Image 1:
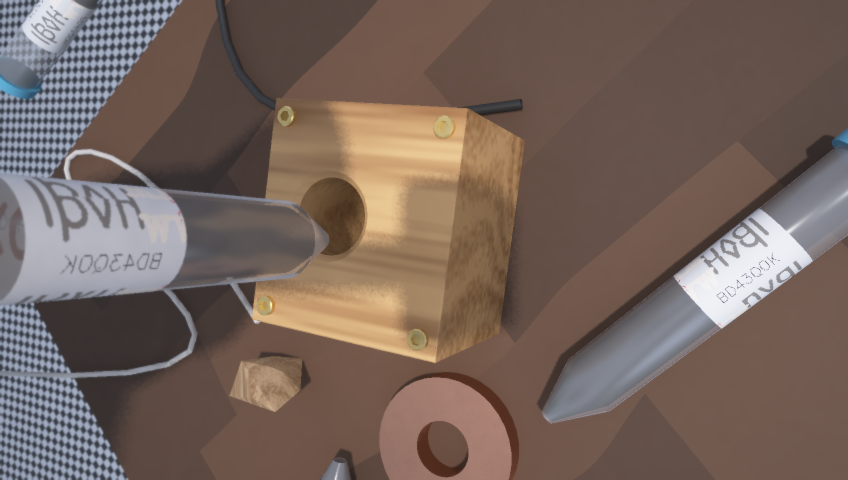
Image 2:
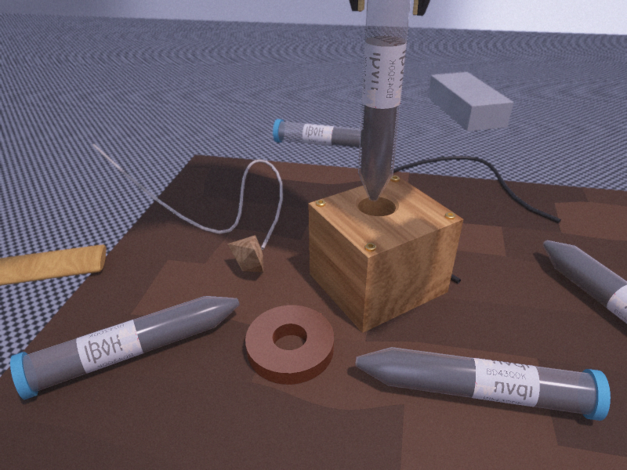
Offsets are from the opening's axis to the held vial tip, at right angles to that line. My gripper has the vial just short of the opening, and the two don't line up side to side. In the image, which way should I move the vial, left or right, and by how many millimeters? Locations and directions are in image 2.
Right, 2 mm
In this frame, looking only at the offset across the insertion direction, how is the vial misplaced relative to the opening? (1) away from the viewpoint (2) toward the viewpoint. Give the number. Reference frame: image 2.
2
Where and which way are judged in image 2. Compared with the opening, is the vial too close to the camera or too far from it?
Too close
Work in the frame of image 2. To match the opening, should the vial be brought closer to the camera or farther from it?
Farther
